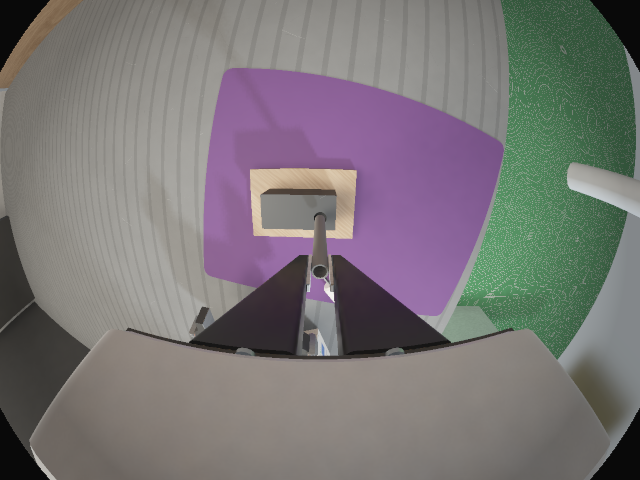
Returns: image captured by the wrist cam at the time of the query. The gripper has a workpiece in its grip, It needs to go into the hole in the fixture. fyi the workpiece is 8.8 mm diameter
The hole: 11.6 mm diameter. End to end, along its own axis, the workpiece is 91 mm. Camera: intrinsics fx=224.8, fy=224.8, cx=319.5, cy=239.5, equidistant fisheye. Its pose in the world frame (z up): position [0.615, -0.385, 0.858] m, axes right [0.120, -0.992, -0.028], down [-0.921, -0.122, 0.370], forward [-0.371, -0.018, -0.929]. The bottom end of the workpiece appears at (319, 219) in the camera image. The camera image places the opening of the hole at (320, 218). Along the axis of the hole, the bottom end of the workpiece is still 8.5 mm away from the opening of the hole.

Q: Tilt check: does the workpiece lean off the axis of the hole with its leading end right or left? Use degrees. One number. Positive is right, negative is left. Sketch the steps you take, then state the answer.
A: Leading end at (319, 219)
50 mm back along its center line: (319, 241)
If it were straight, that would be at (317, 241)
The difference has a component of 2.1 px right
At about 1.52 px/mm, that's 2.1 / 1.52 = 1.4 mm
Its back end leans asin(1.4 / 50) = 2° that way, so its leading end points left
So: -2
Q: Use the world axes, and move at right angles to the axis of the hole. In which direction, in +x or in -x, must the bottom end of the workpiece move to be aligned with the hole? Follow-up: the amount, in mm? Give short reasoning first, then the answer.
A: Move right ≈ 0.2 mm, along [0.03, -1.00, 0.00]
Move away from the camera ≈ 1.2 mm, along [-1.00, -0.03, 0.00]
x: 0.2 × 0.03 + 1.2 × -1.0 = -1.2 mm
So: -x, 1.2 mm
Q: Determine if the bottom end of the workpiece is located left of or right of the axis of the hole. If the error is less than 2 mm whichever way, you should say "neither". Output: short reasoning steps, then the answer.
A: Leading end at (319, 219), hole at (320, 218)
Gap along the axis ≈ 8.5 mm
Pushed straight in, it lands at (320, 216)
Its miss has a component of 0.2 px left
Scale that way ≈ 1.11 px/mm
Offset = 0.2 / 1.11 = 0.2 mm
So: neither
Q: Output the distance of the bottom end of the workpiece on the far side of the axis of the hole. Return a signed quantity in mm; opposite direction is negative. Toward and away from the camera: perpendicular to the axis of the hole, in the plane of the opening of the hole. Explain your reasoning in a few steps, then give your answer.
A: Leading end at (319, 219), hole at (320, 218)
Gap along the axis ≈ 8.5 mm
Pushed straight in, it lands at (320, 216)
Its miss has a component of 1.3 px towards the camera
Scale that way ≈ 1.06 px/mm
Offset = 1.3 / 1.06 = 1.2 mm
So: -1.2
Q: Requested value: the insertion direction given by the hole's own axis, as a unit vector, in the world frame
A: [0.00, 0.00, -1.00]
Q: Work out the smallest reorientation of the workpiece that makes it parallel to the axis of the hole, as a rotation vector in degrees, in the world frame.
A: [-2, 0, 0]
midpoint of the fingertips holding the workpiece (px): (320, 257)
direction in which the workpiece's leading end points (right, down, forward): [0.00, -0.37, 0.93]
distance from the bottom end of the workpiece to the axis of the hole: 1.2 mm
